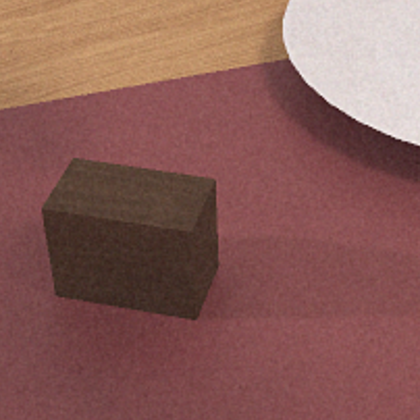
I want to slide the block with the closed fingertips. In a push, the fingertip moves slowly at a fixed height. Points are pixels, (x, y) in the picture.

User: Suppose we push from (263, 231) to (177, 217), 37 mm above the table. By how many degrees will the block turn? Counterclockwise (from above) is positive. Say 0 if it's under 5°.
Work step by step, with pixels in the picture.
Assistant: In the picture, it goes mostly left.
The center of mass is at (134, 238). Projected to the push's height, it's at (131, 210).
The push's line passes through the center of mass.
Pushing left, through the center of mass, slides it with almost no turn.
Answer: 0
